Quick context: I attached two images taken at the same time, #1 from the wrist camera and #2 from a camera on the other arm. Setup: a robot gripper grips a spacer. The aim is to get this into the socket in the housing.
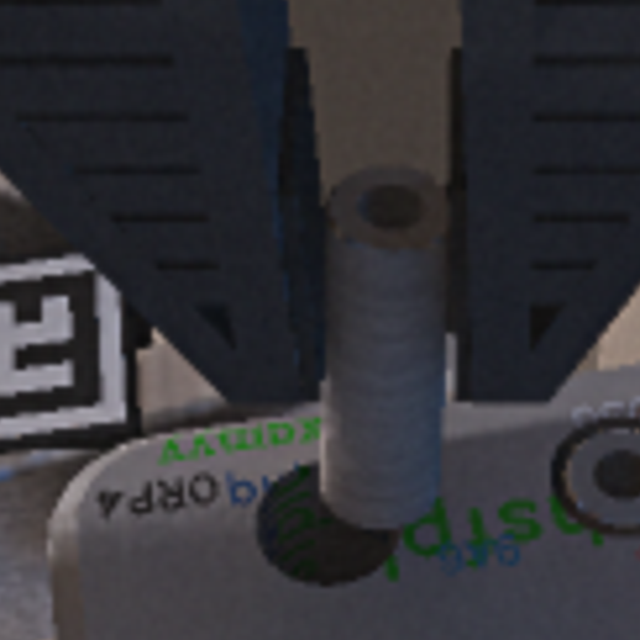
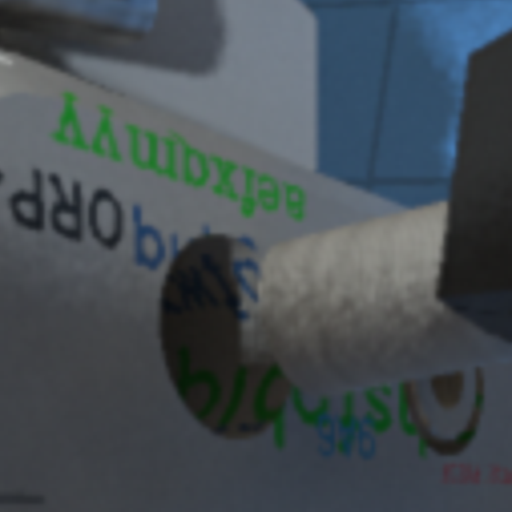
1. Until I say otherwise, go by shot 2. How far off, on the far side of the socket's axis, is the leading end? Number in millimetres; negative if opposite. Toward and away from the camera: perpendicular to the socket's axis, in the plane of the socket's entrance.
4
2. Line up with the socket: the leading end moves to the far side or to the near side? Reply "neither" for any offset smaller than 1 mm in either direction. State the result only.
Near side
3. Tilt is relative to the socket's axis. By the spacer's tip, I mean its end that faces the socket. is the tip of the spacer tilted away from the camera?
no
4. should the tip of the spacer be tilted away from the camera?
yes
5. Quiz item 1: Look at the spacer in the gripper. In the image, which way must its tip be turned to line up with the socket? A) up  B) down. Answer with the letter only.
A
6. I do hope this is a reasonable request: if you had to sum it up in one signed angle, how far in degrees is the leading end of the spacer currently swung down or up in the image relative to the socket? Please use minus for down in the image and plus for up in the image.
-5°
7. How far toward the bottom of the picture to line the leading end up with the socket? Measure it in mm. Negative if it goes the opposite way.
0
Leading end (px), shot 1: [379, 484]
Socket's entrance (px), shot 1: [329, 522]
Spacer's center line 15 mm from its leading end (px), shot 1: [387, 317]
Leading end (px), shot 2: [305, 319]
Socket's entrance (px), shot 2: [231, 338]
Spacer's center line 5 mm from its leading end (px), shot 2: [394, 300]
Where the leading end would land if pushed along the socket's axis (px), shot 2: [278, 322]
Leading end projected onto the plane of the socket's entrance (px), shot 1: [380, 498]
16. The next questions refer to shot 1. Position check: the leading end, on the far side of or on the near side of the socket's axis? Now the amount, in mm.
2 mm to the far side
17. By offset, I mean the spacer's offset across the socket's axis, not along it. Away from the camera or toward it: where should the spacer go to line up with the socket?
Toward it
